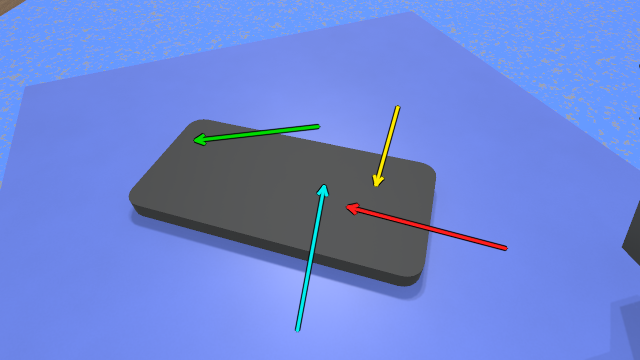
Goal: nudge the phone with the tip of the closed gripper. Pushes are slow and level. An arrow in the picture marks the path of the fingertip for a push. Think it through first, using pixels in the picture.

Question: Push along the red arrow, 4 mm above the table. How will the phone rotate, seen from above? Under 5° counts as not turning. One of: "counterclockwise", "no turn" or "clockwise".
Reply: Center of mass: (286, 188)
Path: (505, 248) to (348, 207)
Looking along the push, its line passes 2 mm left of the center of mass.
That leaves almost no lever to turn it.
Answer: no turn
